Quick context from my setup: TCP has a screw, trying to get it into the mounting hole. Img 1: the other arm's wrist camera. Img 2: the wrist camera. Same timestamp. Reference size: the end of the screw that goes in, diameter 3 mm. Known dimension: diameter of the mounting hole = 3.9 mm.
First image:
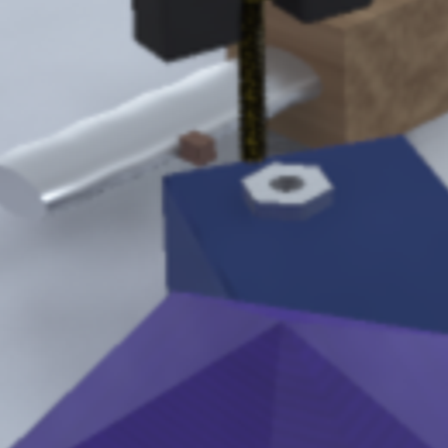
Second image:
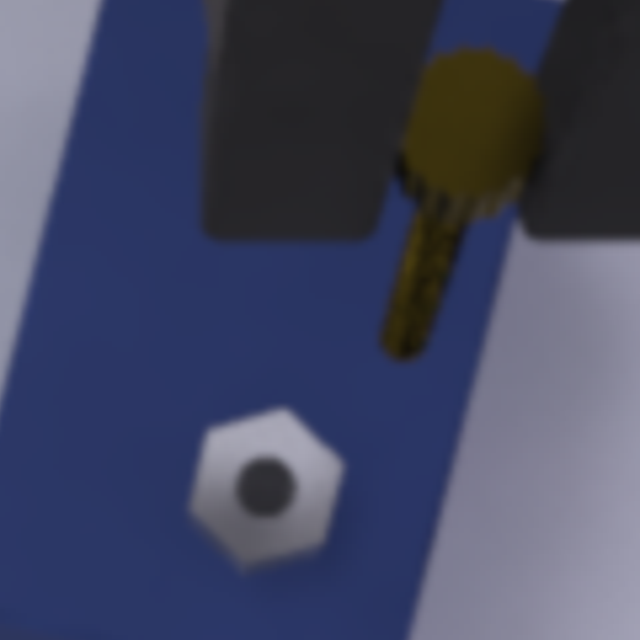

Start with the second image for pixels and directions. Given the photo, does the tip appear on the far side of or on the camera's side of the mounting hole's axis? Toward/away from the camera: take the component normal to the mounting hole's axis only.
Far side

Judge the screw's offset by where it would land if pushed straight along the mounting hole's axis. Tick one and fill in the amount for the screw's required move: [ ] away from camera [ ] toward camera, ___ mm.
Toward camera, 7.3 mm

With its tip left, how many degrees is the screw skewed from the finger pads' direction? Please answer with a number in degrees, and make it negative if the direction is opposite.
-1.3

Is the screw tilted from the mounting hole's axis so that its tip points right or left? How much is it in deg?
Right, 0.8 degrees

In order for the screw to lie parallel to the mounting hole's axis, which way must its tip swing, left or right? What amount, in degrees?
Left, 0.8 degrees
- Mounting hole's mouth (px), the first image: (287, 183)
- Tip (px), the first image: (253, 158)
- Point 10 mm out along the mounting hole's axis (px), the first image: (284, 99)
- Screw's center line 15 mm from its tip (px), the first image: (250, 23)
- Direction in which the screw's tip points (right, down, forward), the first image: [0.00, 0.95, 0.32]
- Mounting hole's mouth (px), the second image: (266, 486)
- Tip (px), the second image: (403, 339)
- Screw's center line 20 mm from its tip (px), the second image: (467, 135)
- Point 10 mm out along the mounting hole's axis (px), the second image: (282, 415)
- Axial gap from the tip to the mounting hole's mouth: 7.5 mm
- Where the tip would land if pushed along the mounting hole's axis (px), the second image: (383, 397)
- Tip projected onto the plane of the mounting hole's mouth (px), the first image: (255, 222)

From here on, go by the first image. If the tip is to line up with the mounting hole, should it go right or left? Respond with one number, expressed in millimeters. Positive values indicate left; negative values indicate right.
-3.5

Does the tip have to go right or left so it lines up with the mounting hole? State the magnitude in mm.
Right, 3.5 mm
